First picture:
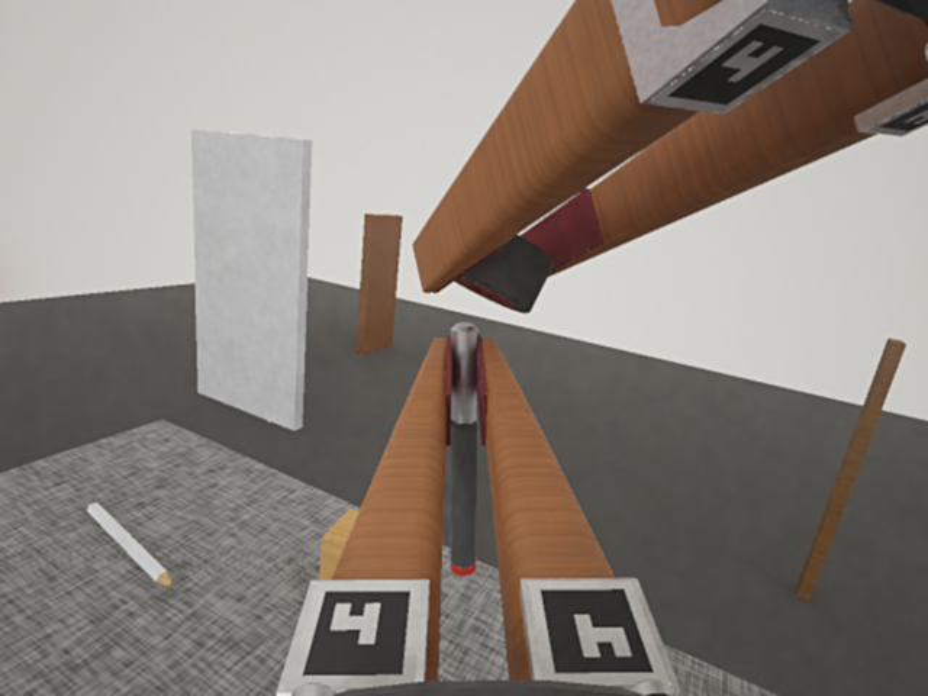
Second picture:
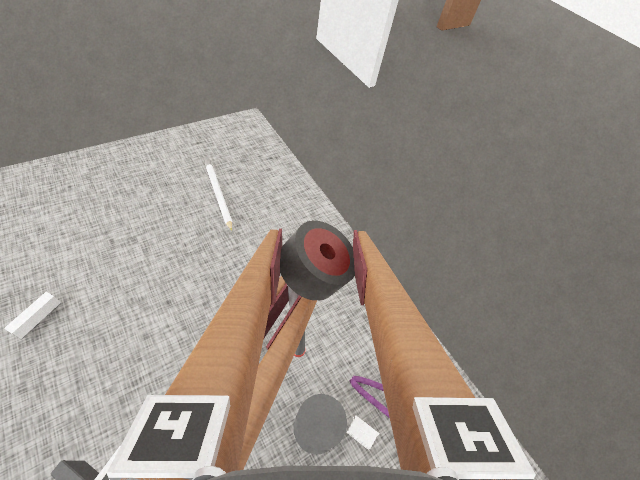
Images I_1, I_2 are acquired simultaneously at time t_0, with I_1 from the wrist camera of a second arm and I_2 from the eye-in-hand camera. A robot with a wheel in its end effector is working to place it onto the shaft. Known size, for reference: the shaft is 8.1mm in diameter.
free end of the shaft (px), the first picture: (464, 324)
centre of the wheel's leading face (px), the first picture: (481, 291)
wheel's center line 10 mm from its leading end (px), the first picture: (495, 263)
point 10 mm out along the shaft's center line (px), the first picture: (464, 293)
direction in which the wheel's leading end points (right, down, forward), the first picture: [-0.44, 0.90, 0.00]
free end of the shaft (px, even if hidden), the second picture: (295, 280)
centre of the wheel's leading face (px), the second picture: (308, 269)
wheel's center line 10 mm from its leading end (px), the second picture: (319, 259)
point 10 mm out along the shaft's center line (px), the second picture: (294, 269)
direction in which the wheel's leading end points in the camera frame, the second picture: [-0.53, 0.53, 0.66]
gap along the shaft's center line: 10 mm
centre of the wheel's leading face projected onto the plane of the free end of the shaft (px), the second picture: (307, 280)
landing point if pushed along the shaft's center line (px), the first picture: (481, 322)

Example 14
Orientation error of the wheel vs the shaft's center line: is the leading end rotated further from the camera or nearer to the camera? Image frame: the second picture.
further

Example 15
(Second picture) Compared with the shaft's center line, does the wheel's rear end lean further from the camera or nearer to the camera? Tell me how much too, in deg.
2.0° nearer

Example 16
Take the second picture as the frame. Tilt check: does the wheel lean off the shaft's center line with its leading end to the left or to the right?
left

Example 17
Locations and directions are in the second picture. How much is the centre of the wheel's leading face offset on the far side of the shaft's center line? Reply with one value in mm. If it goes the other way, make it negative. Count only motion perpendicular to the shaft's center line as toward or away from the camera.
0

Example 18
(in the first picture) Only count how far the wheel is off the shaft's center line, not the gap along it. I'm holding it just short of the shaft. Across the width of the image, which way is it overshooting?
To the right.

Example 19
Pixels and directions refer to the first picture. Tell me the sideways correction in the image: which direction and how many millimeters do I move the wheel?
Left, 5 mm
